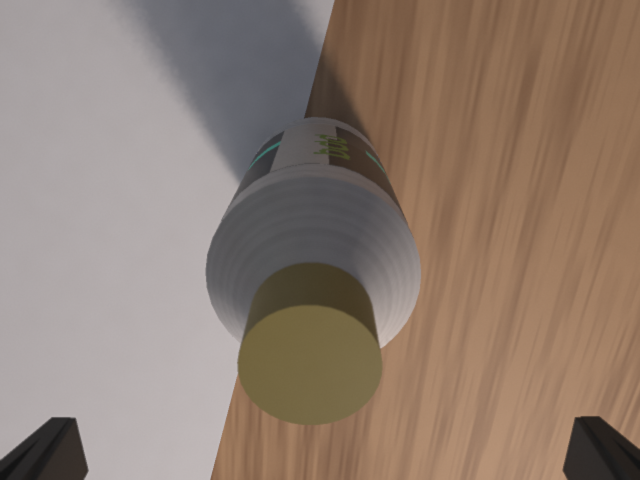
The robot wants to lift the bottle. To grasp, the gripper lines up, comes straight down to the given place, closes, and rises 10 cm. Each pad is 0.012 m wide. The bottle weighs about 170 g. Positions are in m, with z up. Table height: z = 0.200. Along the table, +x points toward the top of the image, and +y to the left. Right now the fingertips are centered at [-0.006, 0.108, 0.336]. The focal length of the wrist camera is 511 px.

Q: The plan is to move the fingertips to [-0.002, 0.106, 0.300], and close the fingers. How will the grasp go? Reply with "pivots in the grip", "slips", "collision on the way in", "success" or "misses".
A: success

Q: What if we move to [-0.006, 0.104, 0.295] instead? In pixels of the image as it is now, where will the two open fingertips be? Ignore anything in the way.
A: [171, 317] and [509, 316]

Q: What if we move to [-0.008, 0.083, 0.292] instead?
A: [258, 317] and [589, 316]
